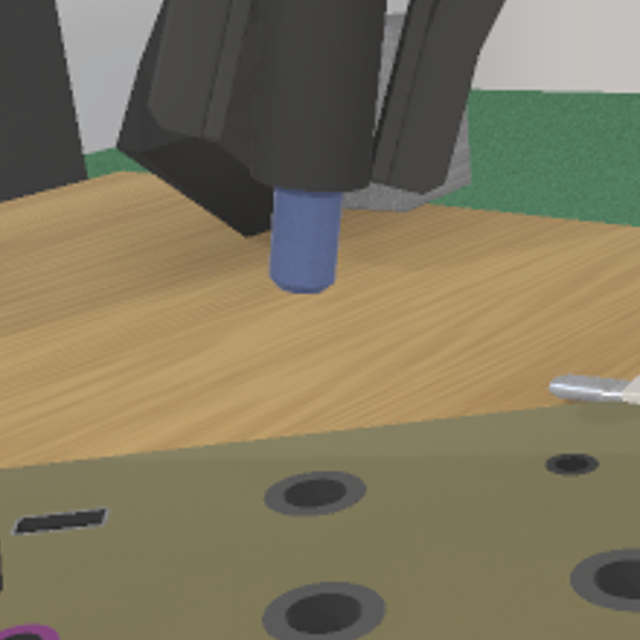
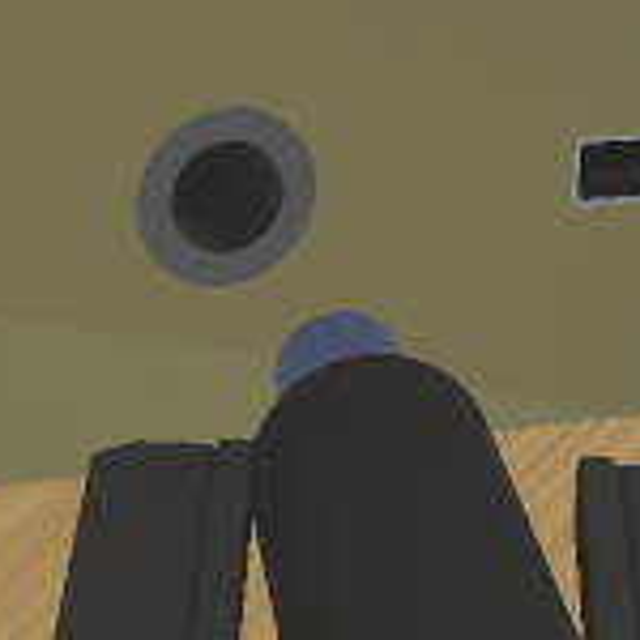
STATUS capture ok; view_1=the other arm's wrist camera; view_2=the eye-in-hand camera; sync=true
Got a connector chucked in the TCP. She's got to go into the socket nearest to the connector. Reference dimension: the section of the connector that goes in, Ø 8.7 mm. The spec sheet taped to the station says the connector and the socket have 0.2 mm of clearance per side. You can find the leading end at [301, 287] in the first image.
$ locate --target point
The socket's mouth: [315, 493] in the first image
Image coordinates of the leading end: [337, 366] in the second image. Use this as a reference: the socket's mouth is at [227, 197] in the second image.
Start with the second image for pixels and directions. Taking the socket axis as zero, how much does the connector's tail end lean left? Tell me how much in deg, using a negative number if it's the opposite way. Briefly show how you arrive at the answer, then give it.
Leading end at [337, 366]
20 mm back along its center line: [388, 524]
If it were straight, that would be at [452, 521]
The difference has a component of 63.0 px left
At about 16.63 px/mm, that's 63.0 / 16.63 = 3.8 mm
Its tail end leans asin(3.8 / 20) = 11° that way, so its leading end points right
=> 11
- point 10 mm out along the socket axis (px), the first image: [307, 427]
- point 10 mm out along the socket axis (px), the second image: [266, 248]
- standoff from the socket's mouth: 29.6 mm
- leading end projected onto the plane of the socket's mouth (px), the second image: [209, 194]
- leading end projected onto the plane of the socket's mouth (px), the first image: [325, 492]
